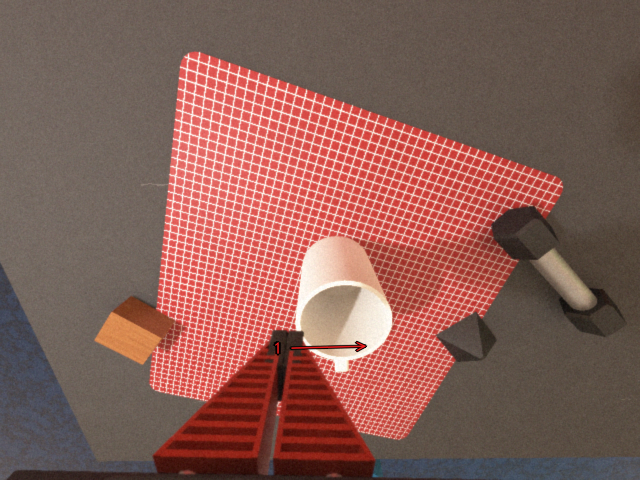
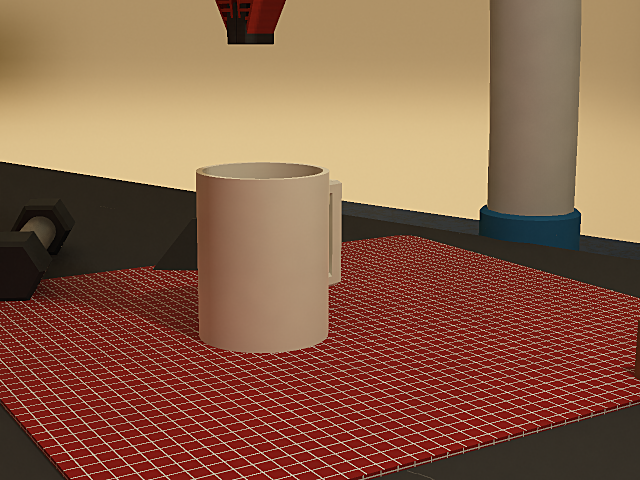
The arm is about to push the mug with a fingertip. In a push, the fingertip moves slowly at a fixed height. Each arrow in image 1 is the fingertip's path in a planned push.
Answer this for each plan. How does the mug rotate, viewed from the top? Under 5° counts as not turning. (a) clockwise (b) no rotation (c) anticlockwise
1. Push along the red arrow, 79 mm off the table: c
